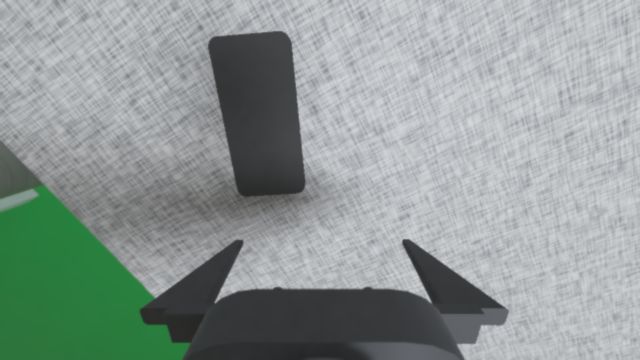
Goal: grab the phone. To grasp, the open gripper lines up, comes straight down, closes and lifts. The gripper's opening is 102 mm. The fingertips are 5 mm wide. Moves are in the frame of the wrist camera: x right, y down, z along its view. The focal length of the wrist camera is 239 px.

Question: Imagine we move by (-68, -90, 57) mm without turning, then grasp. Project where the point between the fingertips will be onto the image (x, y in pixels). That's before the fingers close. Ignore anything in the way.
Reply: (244, 123)

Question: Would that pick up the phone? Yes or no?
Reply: Yes
